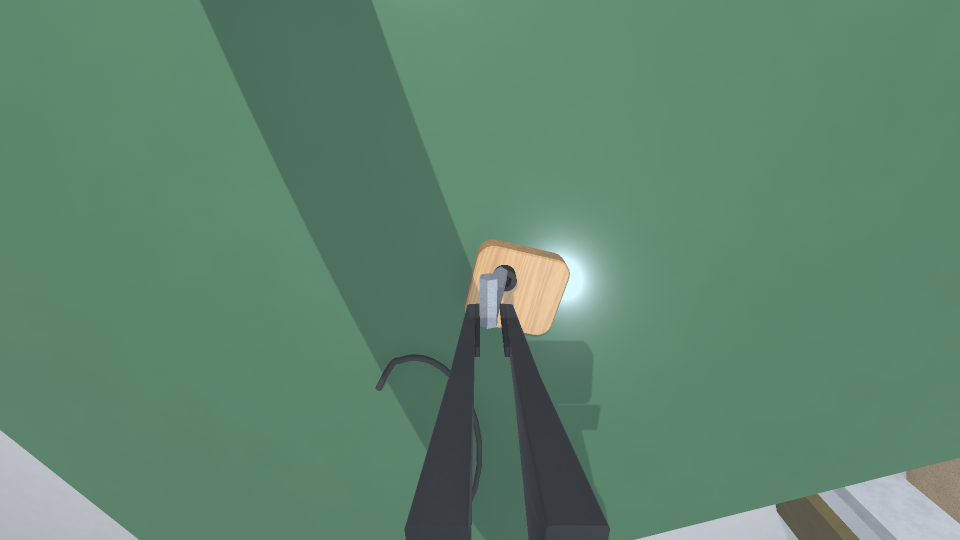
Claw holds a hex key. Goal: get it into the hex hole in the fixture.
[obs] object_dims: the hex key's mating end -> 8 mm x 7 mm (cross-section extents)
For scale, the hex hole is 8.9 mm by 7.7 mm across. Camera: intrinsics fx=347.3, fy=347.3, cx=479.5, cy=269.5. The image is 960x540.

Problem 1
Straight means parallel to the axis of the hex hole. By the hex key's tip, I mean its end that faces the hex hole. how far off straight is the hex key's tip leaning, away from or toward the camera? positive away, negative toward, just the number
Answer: +3°

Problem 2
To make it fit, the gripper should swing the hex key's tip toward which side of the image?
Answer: Left

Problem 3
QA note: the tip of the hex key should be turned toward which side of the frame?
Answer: Left

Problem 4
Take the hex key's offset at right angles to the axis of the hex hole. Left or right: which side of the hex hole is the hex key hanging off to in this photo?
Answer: left

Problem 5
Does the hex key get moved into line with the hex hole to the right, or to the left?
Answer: right

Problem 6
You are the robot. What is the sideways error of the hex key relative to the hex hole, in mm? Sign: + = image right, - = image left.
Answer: -1.8 mm

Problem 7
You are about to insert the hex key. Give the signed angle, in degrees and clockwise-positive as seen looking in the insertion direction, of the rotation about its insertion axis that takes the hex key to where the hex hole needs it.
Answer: +13°

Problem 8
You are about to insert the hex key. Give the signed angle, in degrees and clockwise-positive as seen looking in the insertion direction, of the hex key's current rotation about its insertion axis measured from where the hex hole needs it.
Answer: -13°

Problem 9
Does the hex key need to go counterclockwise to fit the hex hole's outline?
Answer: No

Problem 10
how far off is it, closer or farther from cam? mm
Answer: closer, 19.8 mm

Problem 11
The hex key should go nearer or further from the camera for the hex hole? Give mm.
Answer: Further, 19.8 mm.
